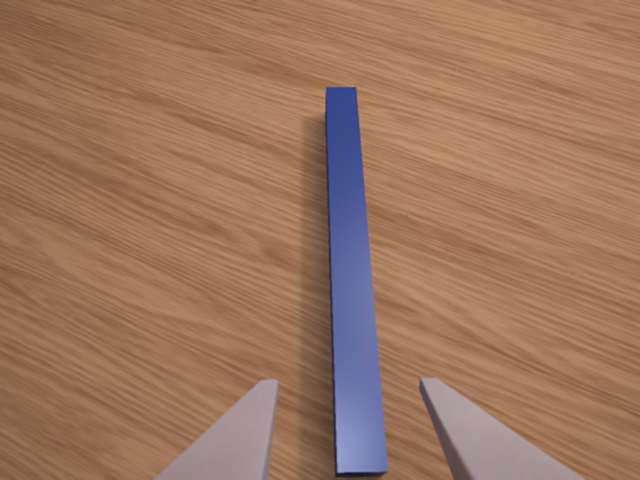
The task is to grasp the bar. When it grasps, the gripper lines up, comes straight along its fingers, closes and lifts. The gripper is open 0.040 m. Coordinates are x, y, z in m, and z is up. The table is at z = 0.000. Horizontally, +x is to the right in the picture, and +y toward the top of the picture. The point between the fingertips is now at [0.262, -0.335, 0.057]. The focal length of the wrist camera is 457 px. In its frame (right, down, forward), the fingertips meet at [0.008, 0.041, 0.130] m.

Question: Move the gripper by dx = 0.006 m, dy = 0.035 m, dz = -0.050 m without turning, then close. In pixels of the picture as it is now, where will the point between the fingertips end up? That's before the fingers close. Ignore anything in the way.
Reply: [352, 330]

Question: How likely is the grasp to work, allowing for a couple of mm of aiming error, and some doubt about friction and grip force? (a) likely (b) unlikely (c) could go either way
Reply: a

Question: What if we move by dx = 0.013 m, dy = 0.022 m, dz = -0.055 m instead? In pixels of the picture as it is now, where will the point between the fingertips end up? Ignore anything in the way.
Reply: [369, 365]

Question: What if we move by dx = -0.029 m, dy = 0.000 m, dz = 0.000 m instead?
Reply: [248, 384]
